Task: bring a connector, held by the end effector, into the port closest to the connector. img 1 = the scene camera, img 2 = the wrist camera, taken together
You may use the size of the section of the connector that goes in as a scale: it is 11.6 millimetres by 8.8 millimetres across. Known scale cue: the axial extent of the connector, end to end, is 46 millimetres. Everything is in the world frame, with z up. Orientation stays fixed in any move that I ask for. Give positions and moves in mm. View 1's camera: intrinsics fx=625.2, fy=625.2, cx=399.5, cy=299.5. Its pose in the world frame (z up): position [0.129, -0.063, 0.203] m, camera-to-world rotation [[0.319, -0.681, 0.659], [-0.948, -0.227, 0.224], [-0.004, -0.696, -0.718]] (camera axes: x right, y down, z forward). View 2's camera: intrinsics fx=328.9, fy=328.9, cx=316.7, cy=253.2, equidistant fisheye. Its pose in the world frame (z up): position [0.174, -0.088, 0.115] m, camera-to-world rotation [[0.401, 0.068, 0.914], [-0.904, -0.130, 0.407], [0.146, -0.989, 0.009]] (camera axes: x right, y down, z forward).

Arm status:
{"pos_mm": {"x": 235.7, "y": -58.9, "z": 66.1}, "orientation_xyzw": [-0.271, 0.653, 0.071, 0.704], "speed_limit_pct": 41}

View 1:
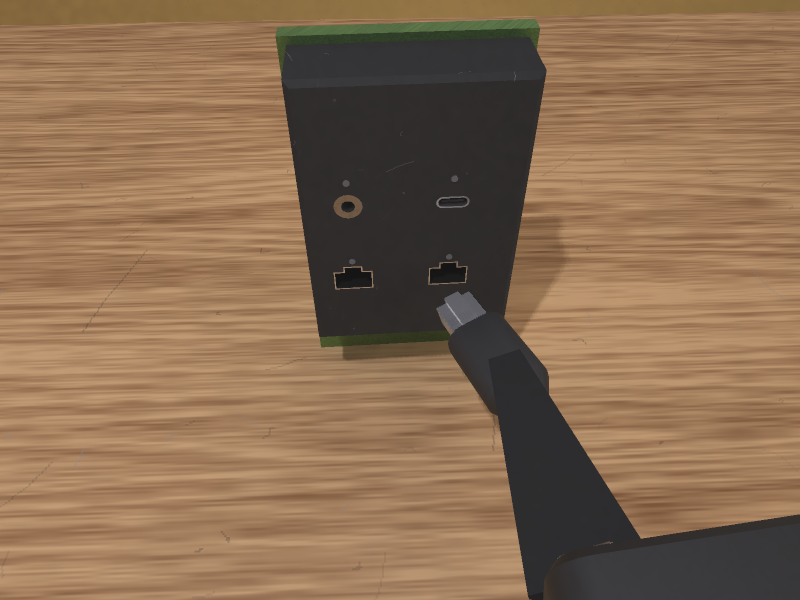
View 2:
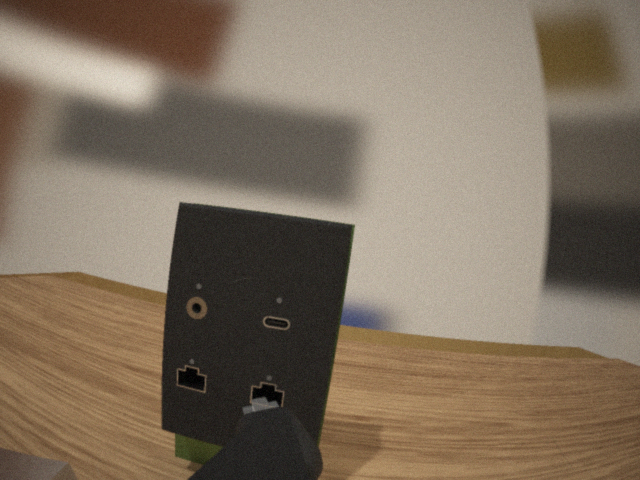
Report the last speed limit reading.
41%
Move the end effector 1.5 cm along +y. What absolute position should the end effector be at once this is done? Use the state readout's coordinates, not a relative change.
{"x": 235.7, "y": -43.9, "z": 66.1}
